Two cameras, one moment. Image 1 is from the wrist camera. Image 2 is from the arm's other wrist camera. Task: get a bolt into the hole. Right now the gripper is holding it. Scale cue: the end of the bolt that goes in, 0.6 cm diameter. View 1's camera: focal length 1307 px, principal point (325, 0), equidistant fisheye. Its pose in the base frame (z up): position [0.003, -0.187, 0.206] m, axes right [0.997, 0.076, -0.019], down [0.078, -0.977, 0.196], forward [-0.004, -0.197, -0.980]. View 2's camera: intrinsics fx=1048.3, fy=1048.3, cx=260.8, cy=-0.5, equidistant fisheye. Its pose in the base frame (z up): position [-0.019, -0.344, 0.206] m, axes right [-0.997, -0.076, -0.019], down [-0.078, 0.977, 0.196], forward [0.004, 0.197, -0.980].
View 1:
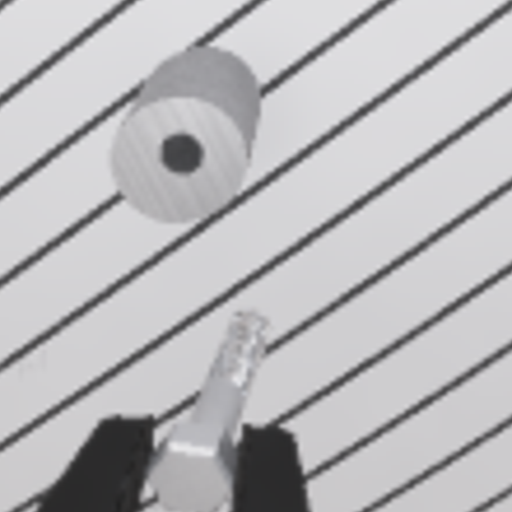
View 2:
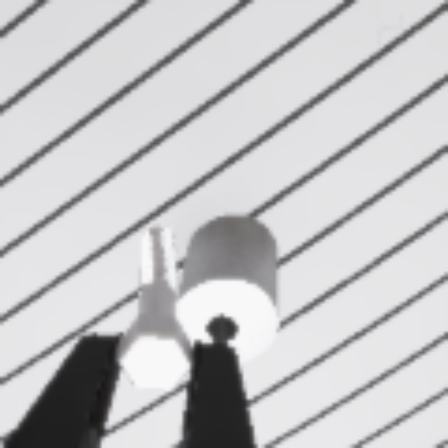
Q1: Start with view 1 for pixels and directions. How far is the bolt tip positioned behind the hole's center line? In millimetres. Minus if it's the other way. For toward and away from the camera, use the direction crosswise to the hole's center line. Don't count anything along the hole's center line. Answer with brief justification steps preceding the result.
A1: View 1: tip at (251, 326), hole at (181, 154)
View 2: tip at (159, 240), hole at (222, 328)
Let g be the gap along the axis, d the offset away from view 1's camera, and s the offset to the right in view 1
s ≈ 15.7 mm
In view 1 it looks 18.9 mm out along the axis: 0.33 g + 0.94 d - 0.12 s = 18.9
In view 2 it looks -14.1 mm out along the axis: 0.49 g - 0.86 d - 0.14 s = -14.1
Solving: g = 9.0 mm, d = 19.0 mm
Final answer: 19.0
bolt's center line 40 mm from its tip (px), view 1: (192, 475)
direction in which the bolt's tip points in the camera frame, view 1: [0.11, -0.19, 0.97]
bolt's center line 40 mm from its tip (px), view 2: (155, 357)
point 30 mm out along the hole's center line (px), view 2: (212, 416)
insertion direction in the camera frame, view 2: [0.02, -0.20, 0.98]
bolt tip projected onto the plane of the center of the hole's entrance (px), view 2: (164, 219)
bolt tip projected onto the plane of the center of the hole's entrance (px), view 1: (255, 300)

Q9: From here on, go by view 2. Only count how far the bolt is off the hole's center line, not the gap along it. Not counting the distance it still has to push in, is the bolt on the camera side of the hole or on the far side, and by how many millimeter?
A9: On the camera side, 20.3 mm.

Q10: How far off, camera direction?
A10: 20.3 mm too close to the camera.
